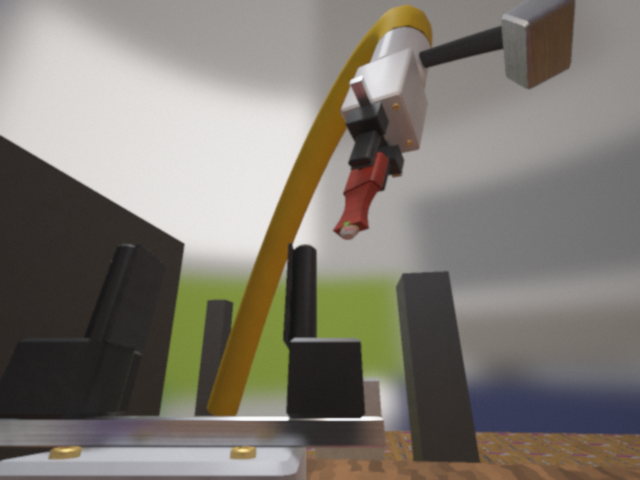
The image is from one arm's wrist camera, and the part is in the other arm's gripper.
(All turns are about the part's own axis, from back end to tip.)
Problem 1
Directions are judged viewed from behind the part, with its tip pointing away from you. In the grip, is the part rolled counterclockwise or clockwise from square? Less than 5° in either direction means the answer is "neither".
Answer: Clockwise
